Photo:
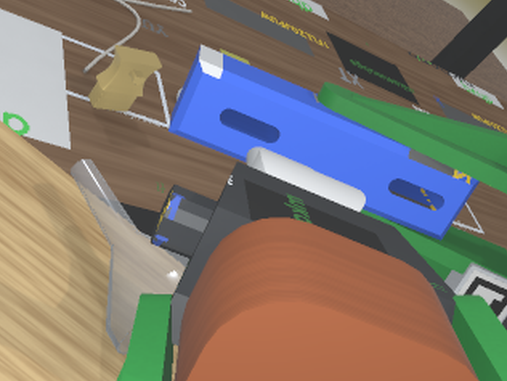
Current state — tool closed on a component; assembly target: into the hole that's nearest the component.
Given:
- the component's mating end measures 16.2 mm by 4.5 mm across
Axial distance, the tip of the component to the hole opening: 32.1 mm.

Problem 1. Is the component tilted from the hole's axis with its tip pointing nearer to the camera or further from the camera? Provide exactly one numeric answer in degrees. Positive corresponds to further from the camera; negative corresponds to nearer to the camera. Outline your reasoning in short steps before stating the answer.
If it were straight, the component would be seen about 25° from end-on
It's seen about 23° from end-on
Its tail end leans 25 - 23 = 2° nearer to the camera, so its tip points further from the camera
=> 2
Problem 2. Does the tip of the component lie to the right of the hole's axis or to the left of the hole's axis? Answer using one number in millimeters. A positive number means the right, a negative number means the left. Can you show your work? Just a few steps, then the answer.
Tip at [282, 166], hole at [249, 126]
Gap along the axis ≈ 32.1 mm
Pushed straight in, it lands at [272, 114]
Its miss has a component of 23.9 px to the right
Scale that way ≈ 3.93 px/mm
Offset = 23.9 / 3.93 = 6.1 mm
=> 6.1
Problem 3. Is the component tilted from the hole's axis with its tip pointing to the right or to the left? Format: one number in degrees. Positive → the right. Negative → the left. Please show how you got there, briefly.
Tip at [282, 166]
50 mm back along its center line: [305, 300]
If it were straight, that would be at [308, 308]
The difference has a component of 2.7 px to the left
At about 7.0 px/mm, that's 2.7 / 7.0 = 0.4 mm
Its tail end leans asin(0.4 / 50) = 0° that way
=> 0
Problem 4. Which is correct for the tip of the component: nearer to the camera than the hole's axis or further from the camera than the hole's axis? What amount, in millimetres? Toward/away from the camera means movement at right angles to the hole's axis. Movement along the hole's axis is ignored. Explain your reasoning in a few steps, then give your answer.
Tip at [282, 166], hole at [249, 126]
Gap along the axis ≈ 32.1 mm
Pushed straight in, it lands at [272, 114]
Its miss has a component of 8.2 px nearer to the camera
Scale that way ≈ 3.69 px/mm
Offset = 8.2 / 3.69 = 2.2 mm
=> Nearer, 2.2 mm
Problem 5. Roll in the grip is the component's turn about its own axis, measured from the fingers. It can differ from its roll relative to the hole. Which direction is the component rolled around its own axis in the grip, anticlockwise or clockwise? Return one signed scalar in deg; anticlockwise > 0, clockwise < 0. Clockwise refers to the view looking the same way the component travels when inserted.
-23
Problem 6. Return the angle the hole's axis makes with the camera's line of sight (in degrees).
21 degrees
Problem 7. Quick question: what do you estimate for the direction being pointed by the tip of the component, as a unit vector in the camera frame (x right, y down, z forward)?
[0.02, -0.39, 0.92]
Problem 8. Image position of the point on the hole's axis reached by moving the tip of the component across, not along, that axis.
[254, 179]
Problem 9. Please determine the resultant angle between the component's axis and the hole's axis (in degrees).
2 degrees
